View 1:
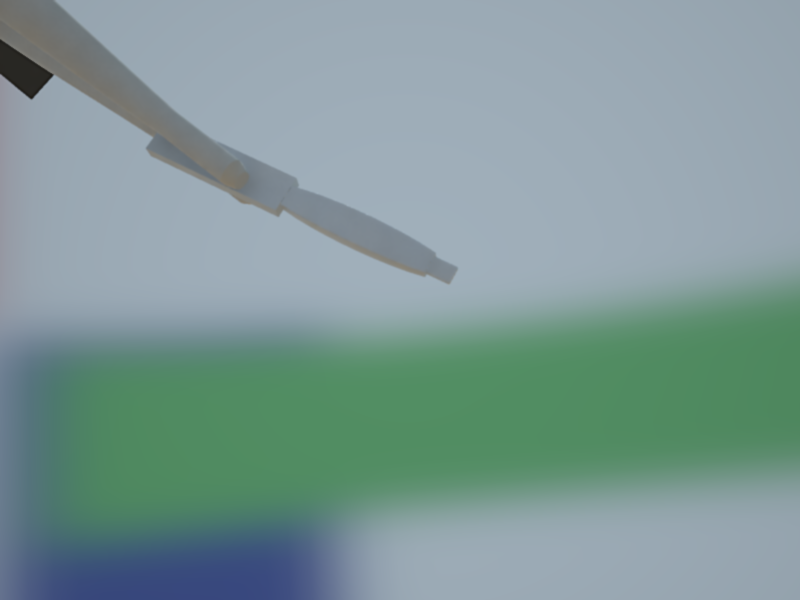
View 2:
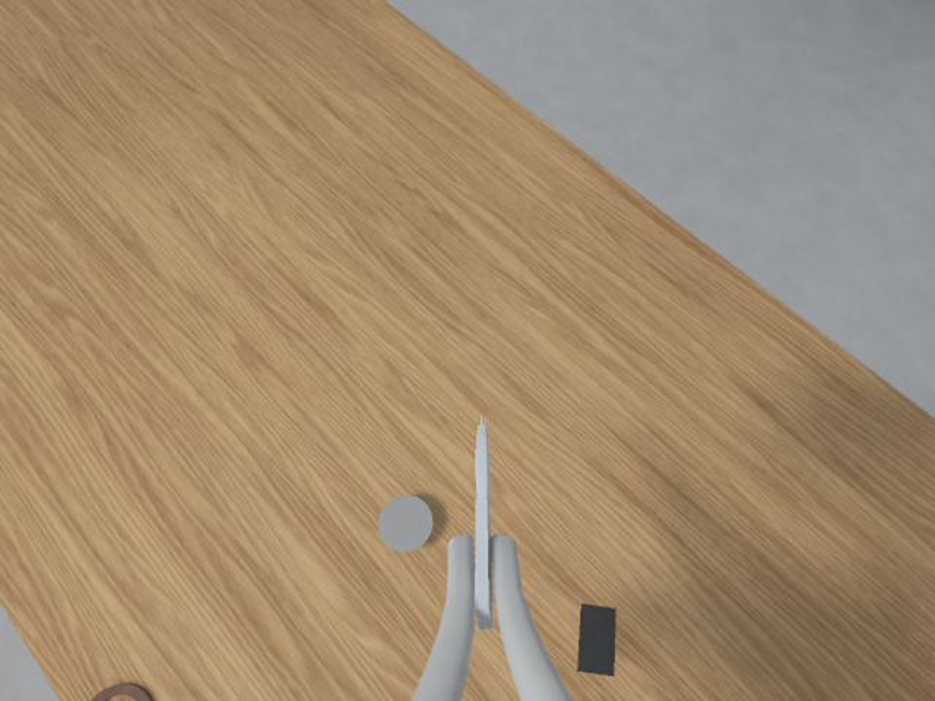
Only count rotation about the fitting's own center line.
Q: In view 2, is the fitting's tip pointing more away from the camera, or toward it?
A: Away
